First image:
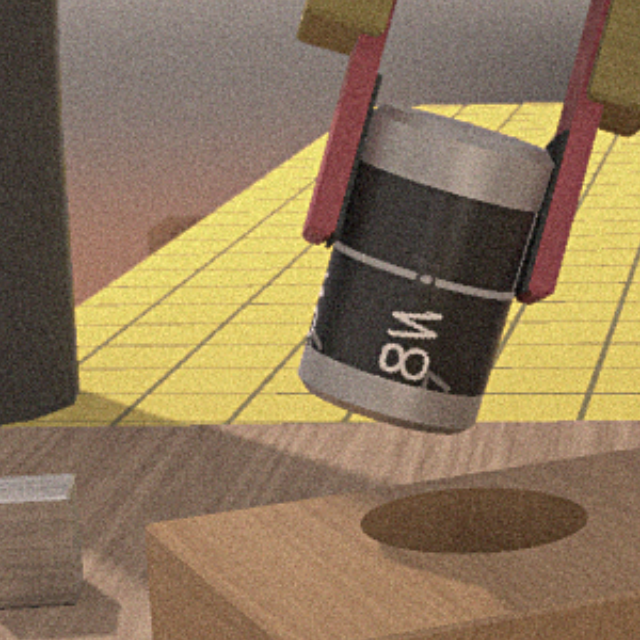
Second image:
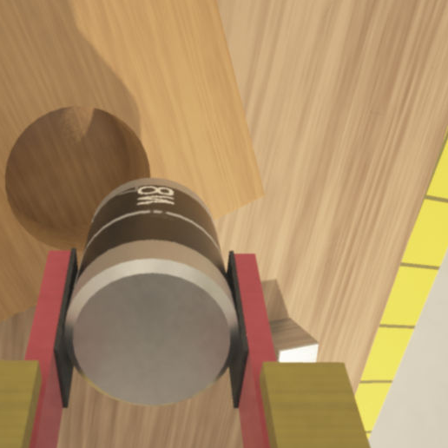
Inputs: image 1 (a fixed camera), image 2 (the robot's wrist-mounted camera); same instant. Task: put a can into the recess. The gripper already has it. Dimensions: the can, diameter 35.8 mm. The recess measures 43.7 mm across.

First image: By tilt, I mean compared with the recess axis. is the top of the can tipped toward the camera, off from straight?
no

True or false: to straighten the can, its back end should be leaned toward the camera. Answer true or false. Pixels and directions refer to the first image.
true

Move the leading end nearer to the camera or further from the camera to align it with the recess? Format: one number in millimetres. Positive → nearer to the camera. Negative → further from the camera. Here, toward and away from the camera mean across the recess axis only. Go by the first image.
+10.9

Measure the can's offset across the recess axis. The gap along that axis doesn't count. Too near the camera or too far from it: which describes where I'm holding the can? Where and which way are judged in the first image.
Too far from it.

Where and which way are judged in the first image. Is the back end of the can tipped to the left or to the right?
right
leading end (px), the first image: (383,407)
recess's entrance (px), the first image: (474,519)
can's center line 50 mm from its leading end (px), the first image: (457,157)
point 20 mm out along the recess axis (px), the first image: (470,417)
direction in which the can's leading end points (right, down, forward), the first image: [-0.28, 0.94, 0.19]
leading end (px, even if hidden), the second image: (153,236)
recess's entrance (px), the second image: (81,182)
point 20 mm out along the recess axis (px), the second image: (97,201)
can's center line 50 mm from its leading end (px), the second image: (152,327)
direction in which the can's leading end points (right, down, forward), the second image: [-0.04, -0.49, 0.87]
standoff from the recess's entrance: 20.1 mm
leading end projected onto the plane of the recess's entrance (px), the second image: (133,215)
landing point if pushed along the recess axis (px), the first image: (387,506)
